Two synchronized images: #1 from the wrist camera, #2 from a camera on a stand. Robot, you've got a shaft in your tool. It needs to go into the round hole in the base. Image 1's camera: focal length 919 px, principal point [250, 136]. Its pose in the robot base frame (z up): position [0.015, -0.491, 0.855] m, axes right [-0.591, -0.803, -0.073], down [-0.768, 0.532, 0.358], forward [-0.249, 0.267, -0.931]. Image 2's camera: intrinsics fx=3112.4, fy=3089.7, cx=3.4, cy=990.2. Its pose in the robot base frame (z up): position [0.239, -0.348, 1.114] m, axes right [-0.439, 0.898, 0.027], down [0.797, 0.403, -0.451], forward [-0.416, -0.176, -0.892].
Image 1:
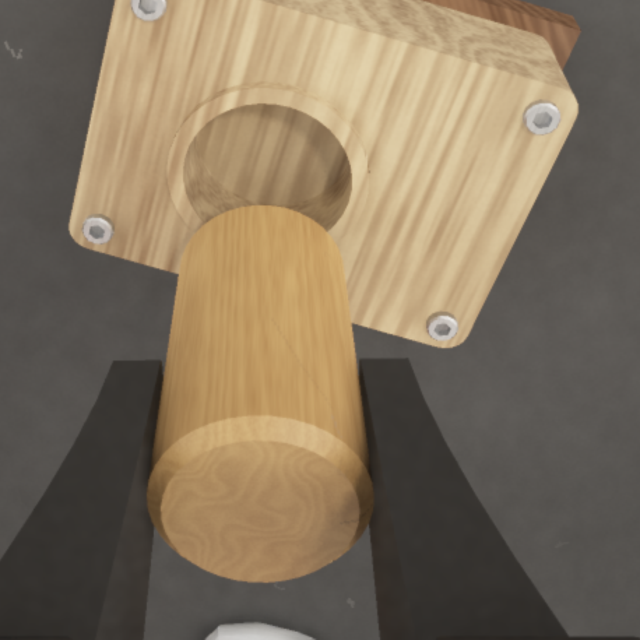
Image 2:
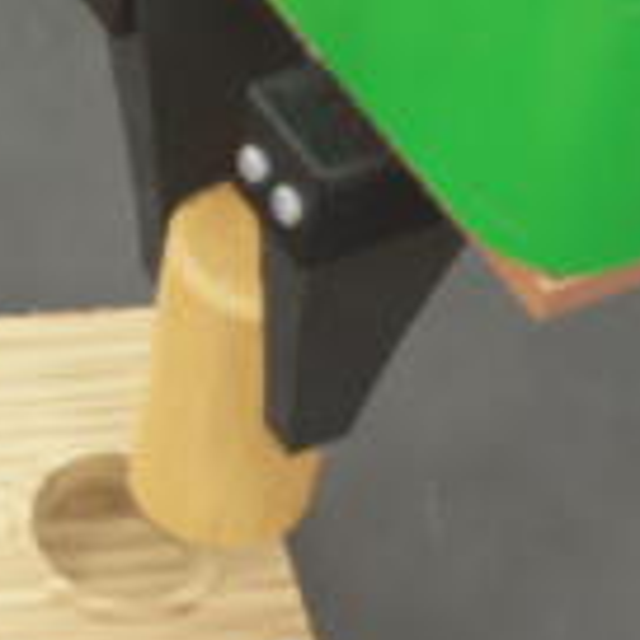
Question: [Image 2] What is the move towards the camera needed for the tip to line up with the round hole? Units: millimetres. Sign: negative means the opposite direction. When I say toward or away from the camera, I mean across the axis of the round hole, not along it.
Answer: 11
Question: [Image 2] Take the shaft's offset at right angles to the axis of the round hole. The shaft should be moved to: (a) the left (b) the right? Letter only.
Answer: a
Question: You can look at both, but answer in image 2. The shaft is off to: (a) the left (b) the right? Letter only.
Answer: b
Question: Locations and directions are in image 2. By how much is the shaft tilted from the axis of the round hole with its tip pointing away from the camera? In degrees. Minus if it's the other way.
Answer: -3
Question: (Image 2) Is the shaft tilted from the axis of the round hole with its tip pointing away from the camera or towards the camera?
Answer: towards
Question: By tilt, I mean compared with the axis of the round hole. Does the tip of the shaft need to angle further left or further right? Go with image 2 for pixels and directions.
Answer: Further left
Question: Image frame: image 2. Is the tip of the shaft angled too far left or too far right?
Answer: Too far right
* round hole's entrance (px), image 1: [266, 180]
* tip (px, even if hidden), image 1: [261, 269]
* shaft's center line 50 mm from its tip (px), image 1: [260, 492]
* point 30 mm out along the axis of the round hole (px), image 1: [248, 285]
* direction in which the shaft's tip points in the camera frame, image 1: [0.02, -0.44, 0.90]
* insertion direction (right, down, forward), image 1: [0.10, -0.46, 0.88]
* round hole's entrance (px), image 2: [121, 525]
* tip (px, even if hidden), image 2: [217, 486]
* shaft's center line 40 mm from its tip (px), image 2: [255, 306]
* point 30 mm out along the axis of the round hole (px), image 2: [157, 406]
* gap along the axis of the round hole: 3 mm
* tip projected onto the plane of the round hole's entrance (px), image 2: [213, 497]
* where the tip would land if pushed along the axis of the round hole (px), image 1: [263, 259]
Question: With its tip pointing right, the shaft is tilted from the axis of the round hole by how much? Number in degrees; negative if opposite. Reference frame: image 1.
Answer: -5
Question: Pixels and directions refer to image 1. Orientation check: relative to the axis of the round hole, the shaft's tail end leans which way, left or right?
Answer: right
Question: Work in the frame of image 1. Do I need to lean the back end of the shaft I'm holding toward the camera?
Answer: No.
